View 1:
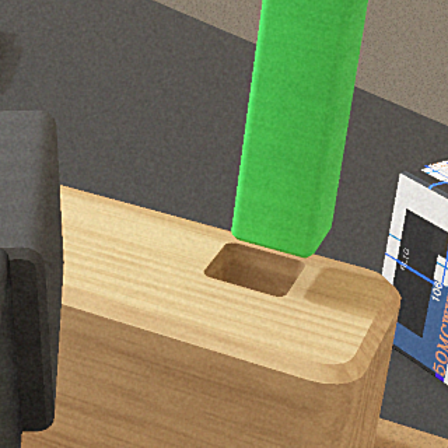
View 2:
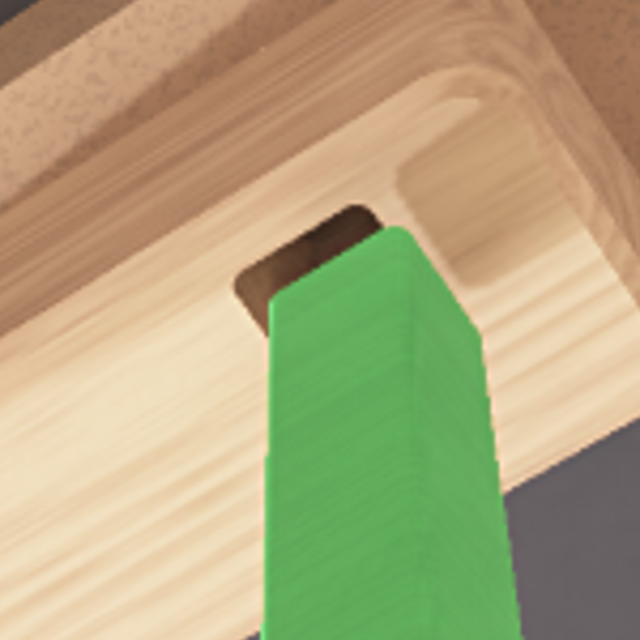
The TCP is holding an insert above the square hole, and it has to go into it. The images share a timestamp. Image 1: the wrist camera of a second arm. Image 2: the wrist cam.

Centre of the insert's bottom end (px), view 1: (281, 234)

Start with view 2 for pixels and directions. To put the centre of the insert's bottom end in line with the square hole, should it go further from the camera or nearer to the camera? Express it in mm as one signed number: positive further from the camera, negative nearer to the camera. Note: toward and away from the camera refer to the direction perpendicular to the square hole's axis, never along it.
1.6

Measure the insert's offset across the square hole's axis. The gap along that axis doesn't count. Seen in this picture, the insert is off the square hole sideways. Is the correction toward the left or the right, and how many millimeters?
Toward the left, 2.9 mm

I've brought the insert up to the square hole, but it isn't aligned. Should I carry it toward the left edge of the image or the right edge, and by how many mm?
The left edge, 2.9 mm
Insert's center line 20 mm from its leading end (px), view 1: (299, 113)

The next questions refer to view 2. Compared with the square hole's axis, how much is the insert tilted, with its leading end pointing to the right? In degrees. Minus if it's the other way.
0

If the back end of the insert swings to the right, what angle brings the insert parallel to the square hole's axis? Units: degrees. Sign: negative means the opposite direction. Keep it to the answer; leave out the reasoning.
0
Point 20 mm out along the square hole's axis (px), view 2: (341, 413)
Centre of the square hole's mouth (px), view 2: (338, 301)
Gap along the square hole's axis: 7.0 mm
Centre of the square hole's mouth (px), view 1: (254, 268)
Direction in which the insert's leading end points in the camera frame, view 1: [-0.06, 0.93, 0.37]
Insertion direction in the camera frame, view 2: [0.04, -0.45, 0.89]
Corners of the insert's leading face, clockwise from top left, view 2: (277, 300), (397, 228), (472, 336), (354, 405)

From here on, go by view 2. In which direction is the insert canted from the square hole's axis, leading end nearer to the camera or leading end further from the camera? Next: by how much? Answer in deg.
0°
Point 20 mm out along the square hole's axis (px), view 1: (271, 151)
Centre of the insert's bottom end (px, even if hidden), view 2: (375, 318)
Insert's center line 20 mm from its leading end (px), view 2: (381, 435)
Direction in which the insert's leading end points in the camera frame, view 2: [0.04, -0.45, 0.89]
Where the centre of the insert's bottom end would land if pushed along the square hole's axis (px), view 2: (373, 282)
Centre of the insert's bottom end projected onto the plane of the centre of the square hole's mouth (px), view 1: (275, 274)

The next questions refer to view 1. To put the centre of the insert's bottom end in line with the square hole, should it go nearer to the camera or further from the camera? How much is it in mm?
Further, 0.8 mm

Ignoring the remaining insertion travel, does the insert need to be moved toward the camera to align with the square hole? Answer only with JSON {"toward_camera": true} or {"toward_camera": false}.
{"toward_camera": false}
